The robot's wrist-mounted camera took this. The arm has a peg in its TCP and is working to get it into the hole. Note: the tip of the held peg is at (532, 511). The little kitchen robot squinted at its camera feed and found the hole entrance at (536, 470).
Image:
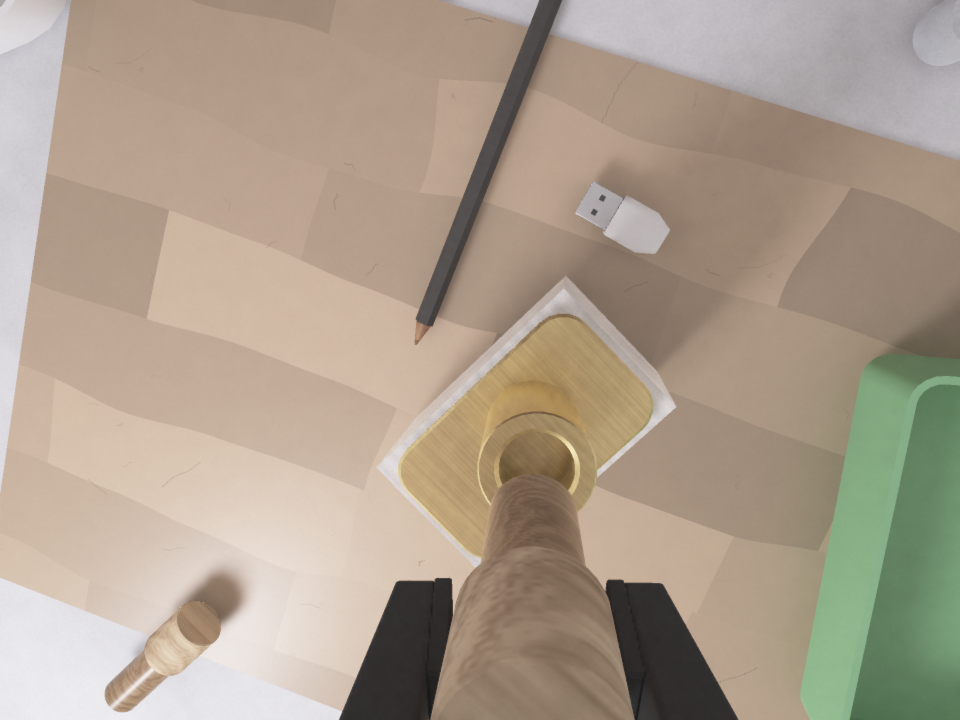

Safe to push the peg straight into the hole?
Not yet. Tilt the peg's back end 2 degrees closer to the camera, pivoting on its tip. Shift the peg 1.4 mm right and 0.9 mm farther from the camera. Then guide it straight in.
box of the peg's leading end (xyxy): [500, 480, 565, 540]
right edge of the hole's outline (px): (575, 468)
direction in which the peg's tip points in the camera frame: [0.08, -0.17, 0.98]
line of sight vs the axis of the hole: 17 degrees
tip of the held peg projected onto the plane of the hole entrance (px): (530, 467)
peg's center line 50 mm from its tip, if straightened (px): (542, 678)
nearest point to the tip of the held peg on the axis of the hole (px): (540, 515)
